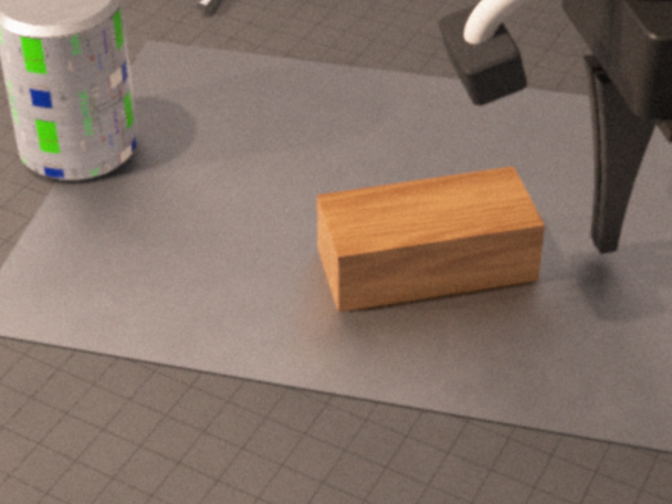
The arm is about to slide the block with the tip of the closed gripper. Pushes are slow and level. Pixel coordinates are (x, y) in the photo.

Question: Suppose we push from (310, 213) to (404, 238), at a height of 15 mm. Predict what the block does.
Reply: It slides, and turns counterclockwise by about 15° (seen from above).
